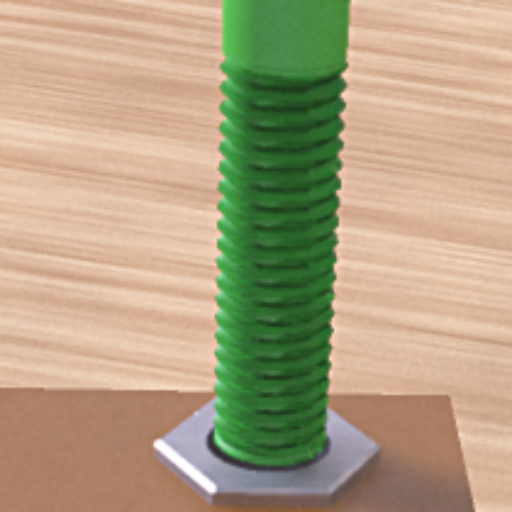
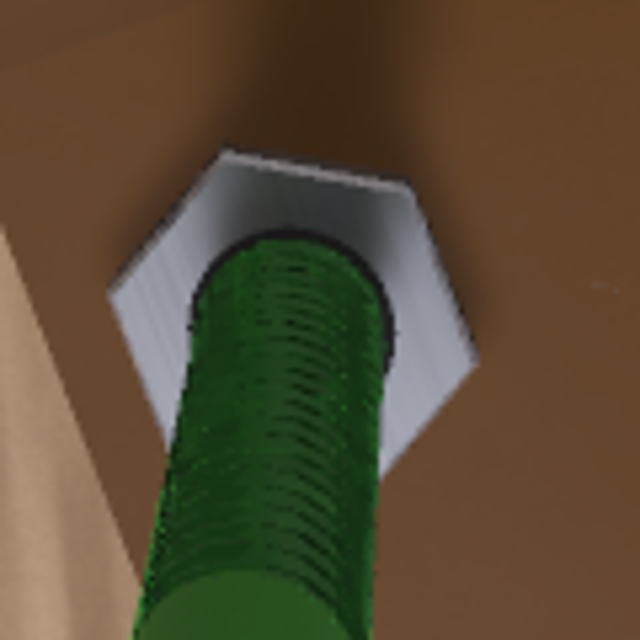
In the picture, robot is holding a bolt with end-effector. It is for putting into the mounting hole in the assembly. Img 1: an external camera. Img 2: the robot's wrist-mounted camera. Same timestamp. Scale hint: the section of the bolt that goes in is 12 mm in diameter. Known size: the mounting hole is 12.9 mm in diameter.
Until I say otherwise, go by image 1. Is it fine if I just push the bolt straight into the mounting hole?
Yes. It's lined up and straight, so push it straight in.
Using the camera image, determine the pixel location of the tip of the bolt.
(270, 440)
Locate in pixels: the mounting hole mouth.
(268, 442)
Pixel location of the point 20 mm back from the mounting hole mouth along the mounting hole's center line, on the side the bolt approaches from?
(272, 259)
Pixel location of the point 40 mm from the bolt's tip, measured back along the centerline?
(284, 53)
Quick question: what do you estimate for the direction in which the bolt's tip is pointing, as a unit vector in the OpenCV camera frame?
[-0.09, 0.82, 0.57]
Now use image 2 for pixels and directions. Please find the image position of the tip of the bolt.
(291, 330)
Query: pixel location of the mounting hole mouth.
(291, 330)
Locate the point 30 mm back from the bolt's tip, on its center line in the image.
(258, 583)
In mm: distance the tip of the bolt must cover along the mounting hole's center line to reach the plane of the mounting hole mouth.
0.2 mm
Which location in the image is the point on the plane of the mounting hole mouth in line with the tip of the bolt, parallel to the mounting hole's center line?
(291, 328)
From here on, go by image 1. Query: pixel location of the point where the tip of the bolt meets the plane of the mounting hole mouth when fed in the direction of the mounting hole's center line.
(270, 442)
